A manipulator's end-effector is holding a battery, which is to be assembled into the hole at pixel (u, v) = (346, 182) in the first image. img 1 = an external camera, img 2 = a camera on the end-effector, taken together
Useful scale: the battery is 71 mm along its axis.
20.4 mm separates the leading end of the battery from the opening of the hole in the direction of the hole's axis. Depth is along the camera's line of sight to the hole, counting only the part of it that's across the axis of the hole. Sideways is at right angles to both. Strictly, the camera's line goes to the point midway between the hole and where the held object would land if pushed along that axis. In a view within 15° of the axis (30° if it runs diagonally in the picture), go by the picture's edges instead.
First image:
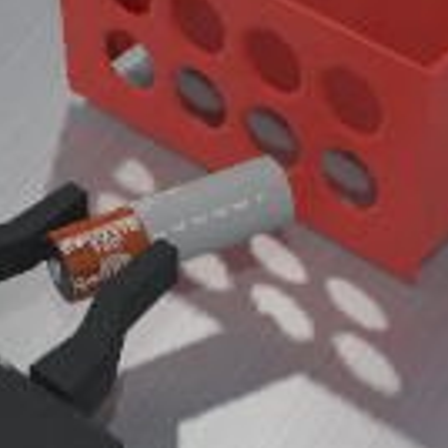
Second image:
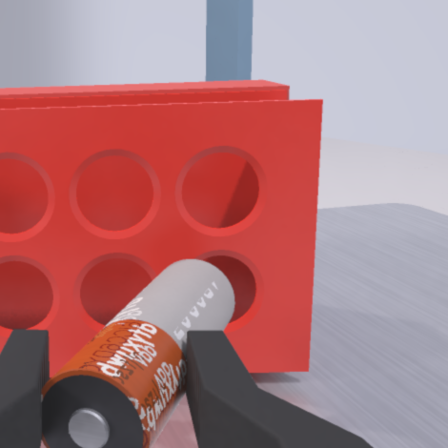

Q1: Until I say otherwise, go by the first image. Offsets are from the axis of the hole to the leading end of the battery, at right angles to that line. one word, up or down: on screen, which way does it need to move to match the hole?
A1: down
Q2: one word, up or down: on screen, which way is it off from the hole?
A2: up
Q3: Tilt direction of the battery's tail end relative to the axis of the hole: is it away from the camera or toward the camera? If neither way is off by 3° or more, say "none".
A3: away
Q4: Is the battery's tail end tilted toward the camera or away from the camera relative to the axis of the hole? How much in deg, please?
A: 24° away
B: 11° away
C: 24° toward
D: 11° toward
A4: B
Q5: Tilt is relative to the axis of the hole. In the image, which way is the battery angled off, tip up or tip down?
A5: Tip down
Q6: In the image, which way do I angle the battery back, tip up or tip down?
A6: Tip up
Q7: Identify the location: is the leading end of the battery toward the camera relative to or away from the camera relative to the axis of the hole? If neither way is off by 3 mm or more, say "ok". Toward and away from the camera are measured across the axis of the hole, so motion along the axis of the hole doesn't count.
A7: ok
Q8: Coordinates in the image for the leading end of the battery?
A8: (277, 189)
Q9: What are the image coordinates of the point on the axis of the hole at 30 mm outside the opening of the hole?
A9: (282, 236)
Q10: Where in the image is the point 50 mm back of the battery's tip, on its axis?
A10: (122, 246)
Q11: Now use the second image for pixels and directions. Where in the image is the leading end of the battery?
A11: (194, 298)
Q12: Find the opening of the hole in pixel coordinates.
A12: (219, 292)
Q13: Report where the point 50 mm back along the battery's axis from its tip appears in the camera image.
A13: (129, 378)
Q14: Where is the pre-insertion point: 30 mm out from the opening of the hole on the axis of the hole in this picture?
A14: (238, 333)
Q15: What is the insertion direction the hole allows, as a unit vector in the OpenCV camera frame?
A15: [0.01, -0.27, 0.96]
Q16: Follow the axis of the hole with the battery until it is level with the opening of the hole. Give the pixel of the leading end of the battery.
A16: (185, 273)
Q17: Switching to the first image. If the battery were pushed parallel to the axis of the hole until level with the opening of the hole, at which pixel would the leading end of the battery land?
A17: (321, 153)
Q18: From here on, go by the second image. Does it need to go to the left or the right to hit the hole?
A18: right
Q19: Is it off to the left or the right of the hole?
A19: left
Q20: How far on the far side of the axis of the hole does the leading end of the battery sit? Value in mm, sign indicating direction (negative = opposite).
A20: -9.0
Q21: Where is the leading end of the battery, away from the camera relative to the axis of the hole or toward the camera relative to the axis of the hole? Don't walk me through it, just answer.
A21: toward
